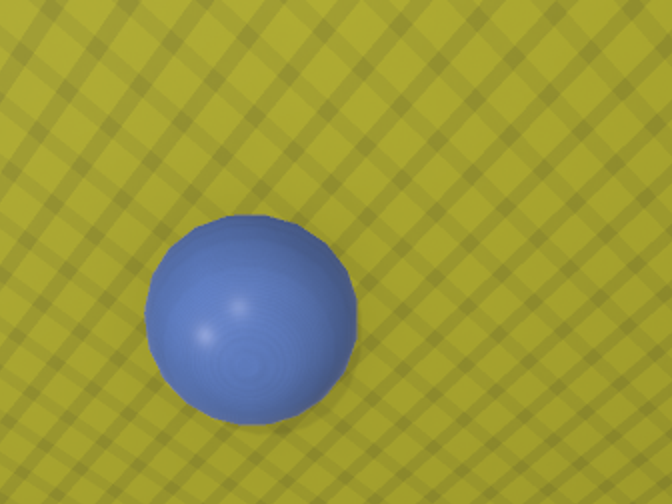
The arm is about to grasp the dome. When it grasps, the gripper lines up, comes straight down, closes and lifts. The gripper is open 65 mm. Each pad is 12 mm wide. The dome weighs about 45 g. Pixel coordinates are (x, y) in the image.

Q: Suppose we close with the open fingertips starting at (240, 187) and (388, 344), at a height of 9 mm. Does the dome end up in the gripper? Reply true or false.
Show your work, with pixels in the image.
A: Way in: clear.
The fingers overlap it by 16 mm from their tips.
They meet a corner or a slope.
That's too steep for friction to hold.
Answer: false
